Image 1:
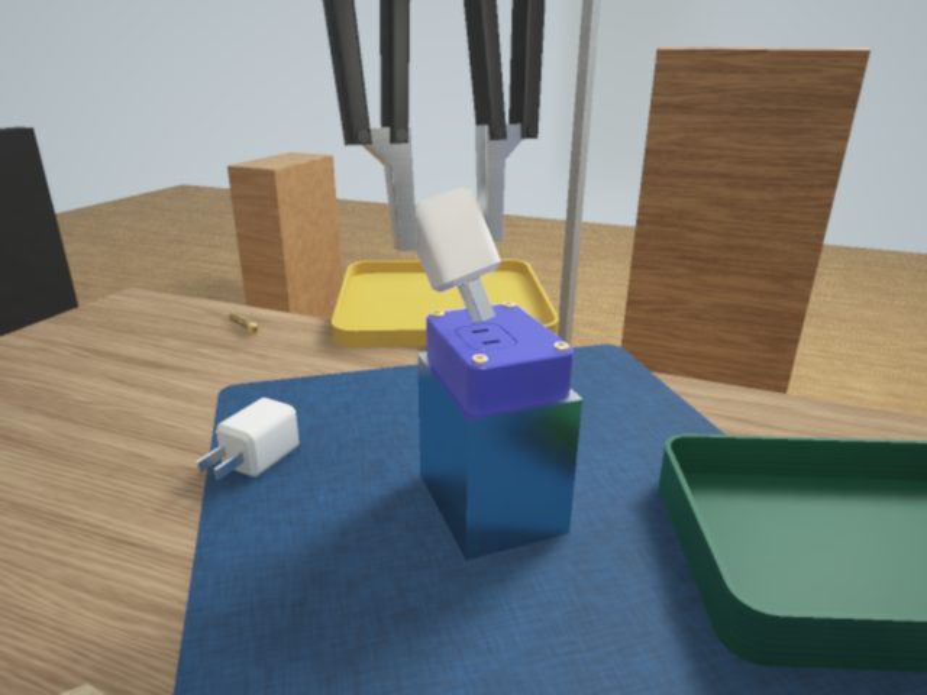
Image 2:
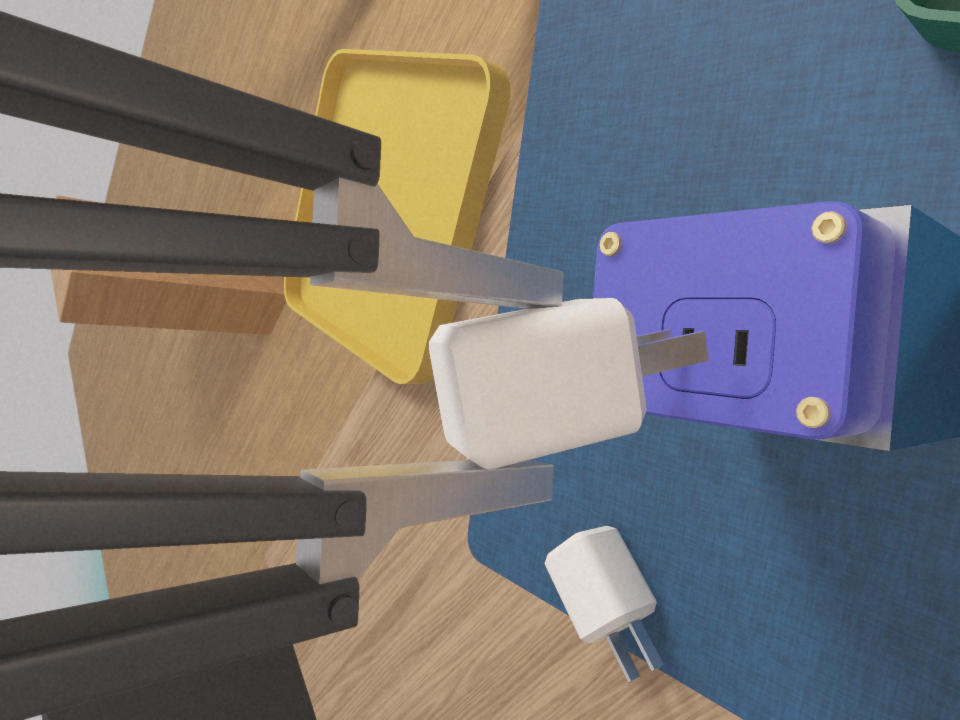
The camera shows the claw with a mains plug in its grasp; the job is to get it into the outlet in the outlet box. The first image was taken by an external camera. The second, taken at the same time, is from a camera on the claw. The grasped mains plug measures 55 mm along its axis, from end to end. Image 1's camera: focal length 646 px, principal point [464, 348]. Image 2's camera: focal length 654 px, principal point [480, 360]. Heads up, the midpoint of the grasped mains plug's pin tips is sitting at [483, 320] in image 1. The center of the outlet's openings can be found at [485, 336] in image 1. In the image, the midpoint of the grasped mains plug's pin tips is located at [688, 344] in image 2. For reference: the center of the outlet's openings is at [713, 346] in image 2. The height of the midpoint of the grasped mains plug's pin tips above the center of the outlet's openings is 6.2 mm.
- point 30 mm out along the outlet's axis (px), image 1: [487, 269]
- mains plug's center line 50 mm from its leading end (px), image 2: [472, 391]
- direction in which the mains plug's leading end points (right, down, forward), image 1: [0.37, 0.92, 0.09]
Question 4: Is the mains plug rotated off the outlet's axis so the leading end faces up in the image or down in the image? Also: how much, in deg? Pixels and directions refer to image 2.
up, 15°
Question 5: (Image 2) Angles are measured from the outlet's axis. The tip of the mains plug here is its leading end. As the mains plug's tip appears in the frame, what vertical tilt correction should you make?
Tip tilted down
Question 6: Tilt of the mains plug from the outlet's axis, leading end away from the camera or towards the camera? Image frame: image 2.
towards
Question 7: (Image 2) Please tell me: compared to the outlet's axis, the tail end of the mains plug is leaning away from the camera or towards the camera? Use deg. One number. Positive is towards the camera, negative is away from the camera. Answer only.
-25
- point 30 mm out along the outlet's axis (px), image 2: [635, 339]
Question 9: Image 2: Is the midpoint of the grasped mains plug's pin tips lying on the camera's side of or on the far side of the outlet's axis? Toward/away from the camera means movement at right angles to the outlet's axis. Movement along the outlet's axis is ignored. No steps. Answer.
far side
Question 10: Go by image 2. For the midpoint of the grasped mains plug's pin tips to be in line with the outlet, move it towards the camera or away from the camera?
towards
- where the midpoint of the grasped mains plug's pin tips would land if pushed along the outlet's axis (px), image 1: [483, 334]
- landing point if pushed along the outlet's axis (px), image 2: [702, 345]
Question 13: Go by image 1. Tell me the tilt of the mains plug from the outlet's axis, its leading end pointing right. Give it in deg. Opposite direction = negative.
23
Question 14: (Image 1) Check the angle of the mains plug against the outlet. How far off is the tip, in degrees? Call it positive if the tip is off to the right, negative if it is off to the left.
+23°
